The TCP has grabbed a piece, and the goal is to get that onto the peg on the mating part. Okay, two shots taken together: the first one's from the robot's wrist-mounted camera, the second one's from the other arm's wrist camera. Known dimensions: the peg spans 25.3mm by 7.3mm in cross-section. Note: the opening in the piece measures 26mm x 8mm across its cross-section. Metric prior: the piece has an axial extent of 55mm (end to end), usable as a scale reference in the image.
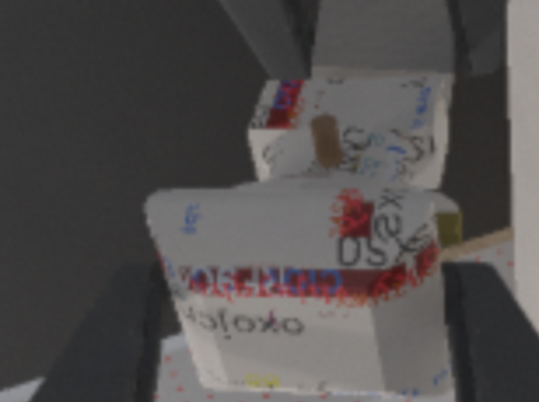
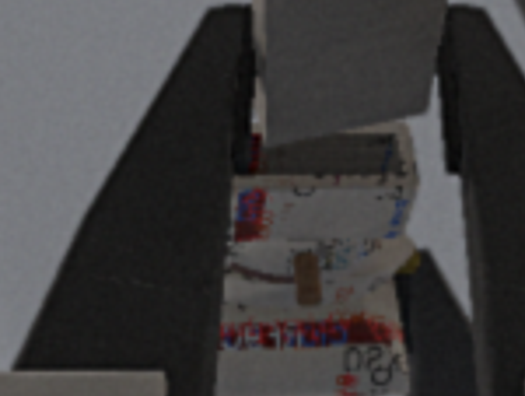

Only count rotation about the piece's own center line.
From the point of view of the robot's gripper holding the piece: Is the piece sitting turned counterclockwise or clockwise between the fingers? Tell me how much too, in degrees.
Counterclockwise, 9°
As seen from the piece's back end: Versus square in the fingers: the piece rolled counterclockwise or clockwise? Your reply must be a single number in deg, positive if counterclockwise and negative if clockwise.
9
